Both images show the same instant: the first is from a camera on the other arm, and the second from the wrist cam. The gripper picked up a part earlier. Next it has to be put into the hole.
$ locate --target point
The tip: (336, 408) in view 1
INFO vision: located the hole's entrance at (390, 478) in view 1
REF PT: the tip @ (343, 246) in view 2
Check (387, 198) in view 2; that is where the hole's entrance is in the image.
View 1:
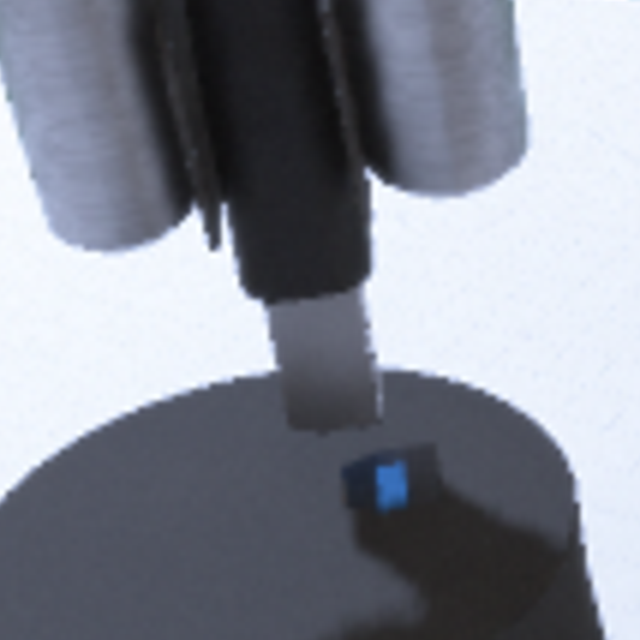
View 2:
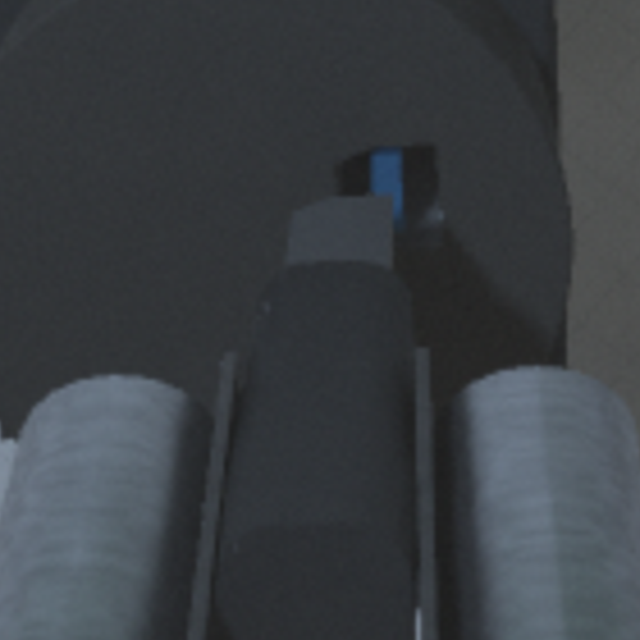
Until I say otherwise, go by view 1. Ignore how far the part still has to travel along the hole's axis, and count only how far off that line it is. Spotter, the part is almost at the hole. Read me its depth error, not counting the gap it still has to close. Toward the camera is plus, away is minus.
-0.6 mm
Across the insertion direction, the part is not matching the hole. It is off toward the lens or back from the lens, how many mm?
Back from the lens, 0.6 mm.
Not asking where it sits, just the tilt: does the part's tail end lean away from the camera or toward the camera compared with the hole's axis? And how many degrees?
Away, 4°
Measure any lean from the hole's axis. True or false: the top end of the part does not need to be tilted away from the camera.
True
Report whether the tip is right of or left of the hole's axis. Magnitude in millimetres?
Left, 3.1 mm
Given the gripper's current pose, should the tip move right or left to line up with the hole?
Right
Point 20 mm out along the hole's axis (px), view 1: (348, 259)
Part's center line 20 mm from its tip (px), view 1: (290, 174)
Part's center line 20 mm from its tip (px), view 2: (331, 415)
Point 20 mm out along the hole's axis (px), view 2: (386, 365)
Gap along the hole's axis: 7.0 mm
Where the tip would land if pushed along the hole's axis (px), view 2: (346, 195)
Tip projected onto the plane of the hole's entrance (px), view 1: (351, 482)
